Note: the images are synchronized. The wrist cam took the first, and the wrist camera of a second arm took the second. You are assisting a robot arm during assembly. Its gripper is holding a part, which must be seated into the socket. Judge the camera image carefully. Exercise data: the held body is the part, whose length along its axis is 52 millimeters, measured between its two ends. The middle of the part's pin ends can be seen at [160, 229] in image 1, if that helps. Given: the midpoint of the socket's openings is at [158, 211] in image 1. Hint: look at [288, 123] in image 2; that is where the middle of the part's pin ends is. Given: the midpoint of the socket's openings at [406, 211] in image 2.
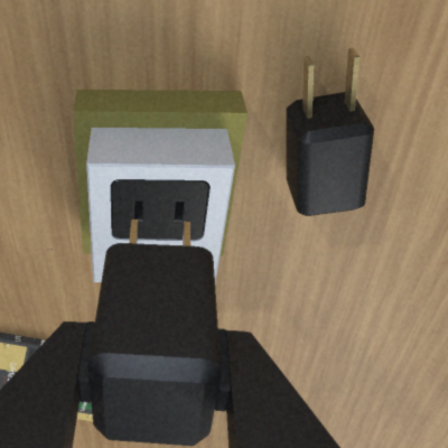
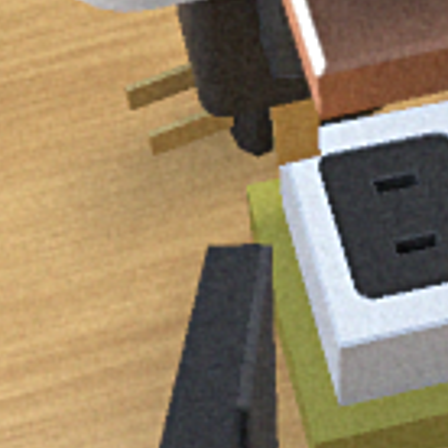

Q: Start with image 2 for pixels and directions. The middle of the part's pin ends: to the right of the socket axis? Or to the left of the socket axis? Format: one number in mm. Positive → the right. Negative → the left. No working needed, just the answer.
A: -18.5
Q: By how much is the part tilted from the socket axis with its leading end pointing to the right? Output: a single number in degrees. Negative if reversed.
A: 1
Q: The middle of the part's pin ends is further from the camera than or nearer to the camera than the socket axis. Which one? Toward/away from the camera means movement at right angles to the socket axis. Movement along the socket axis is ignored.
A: nearer
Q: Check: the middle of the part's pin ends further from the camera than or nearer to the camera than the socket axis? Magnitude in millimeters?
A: 6.0 mm nearer
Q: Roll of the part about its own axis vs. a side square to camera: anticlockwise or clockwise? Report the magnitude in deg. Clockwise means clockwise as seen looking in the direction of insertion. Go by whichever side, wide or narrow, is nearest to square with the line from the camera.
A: 10 degrees anticlockwise
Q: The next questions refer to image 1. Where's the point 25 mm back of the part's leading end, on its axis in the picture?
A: [157, 303]
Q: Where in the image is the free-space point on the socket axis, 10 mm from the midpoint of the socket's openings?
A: [159, 232]
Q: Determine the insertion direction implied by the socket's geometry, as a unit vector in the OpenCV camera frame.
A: [0.03, -0.68, 0.73]
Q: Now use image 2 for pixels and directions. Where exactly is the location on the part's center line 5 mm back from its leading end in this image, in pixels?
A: [286, 103]
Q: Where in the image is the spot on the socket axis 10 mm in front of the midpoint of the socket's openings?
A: [408, 176]
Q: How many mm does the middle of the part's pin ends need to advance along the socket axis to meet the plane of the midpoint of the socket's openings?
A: 31.5 mm
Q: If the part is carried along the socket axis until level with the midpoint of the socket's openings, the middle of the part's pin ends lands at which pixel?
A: [294, 241]
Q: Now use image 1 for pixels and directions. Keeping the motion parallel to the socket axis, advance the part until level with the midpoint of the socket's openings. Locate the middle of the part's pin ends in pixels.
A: [157, 159]
